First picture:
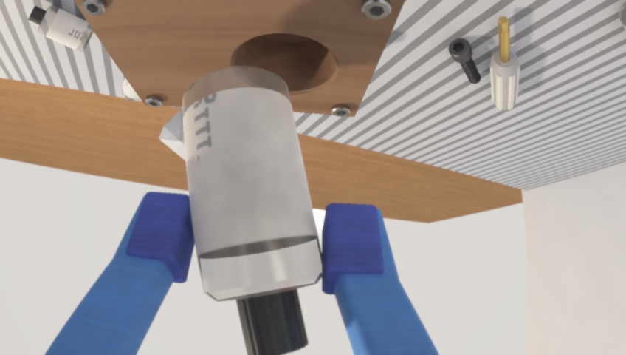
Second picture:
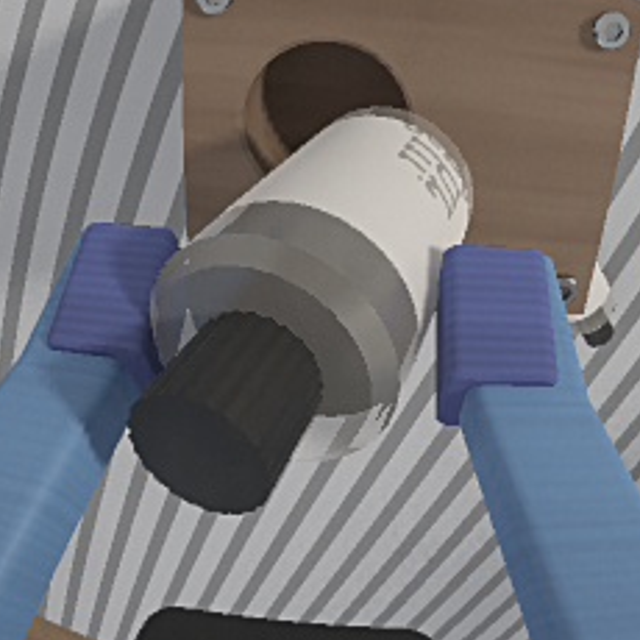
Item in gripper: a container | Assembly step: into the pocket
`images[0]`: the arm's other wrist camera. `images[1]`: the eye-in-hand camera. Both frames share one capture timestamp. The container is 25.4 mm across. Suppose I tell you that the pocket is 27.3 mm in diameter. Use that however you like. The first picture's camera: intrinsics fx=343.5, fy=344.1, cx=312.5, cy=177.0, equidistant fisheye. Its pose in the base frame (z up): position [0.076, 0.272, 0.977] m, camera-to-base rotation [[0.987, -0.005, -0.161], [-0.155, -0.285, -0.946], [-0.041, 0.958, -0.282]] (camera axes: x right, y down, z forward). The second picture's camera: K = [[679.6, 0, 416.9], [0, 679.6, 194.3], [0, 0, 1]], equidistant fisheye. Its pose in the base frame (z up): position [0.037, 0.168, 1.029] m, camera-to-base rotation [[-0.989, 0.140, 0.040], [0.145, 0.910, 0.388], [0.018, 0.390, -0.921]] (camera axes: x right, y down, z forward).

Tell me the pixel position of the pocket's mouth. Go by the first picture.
[284, 67]
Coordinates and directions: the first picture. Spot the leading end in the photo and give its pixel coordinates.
[234, 92]
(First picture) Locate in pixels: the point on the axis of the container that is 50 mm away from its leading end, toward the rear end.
[269, 309]
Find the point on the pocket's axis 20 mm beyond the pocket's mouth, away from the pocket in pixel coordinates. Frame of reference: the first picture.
[278, 136]
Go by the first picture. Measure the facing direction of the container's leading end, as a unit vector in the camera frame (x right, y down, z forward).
[-0.20, -0.94, 0.26]
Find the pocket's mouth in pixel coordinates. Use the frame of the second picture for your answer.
[324, 125]
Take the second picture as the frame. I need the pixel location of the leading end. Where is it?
[390, 187]
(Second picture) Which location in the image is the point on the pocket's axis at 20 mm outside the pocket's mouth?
[308, 169]
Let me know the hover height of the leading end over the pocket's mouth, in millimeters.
11.2 mm
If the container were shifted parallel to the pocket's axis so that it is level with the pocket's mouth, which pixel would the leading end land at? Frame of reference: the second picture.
[391, 160]
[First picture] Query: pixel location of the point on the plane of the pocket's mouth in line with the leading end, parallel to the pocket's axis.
[241, 54]
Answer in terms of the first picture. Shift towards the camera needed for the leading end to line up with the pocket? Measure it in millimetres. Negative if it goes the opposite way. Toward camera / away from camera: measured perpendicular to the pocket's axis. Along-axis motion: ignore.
-3.7
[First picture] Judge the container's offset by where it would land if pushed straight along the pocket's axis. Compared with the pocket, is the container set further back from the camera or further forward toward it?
Further forward
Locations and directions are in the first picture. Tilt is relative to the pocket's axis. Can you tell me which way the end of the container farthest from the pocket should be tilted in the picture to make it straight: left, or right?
Left
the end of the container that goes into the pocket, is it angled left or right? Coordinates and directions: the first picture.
left
